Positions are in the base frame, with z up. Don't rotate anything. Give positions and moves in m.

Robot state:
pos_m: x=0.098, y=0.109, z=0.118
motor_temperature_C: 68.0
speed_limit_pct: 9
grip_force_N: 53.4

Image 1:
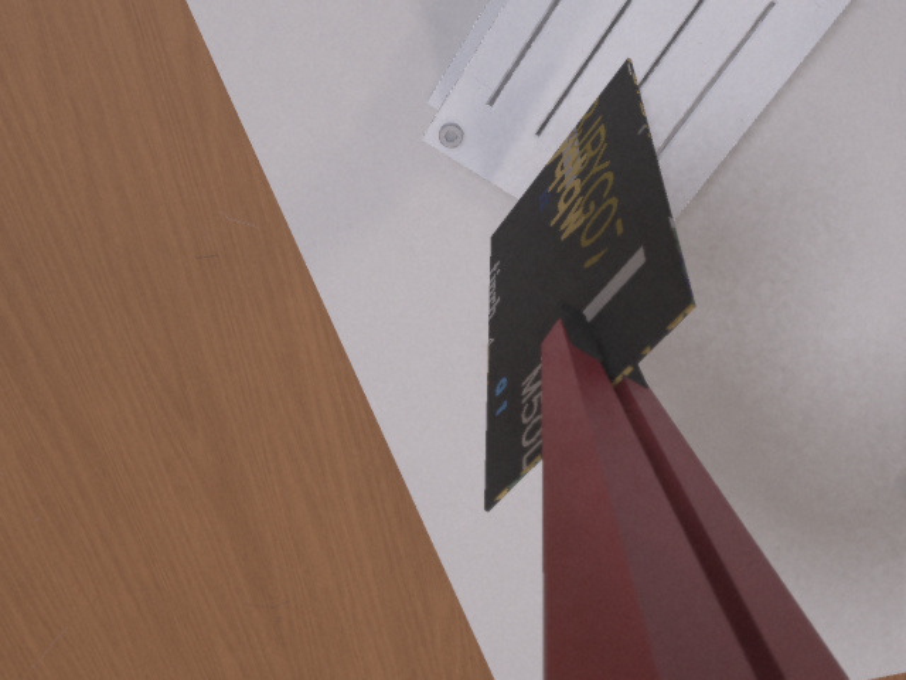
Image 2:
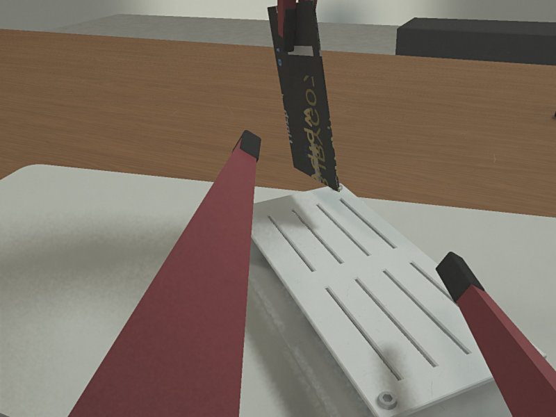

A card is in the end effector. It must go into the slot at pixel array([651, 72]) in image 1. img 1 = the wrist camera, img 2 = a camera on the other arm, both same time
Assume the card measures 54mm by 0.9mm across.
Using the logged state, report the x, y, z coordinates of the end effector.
x=0.098, y=0.109, z=0.118
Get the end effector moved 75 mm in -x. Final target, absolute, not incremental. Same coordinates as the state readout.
x=0.023, y=0.109, z=0.118
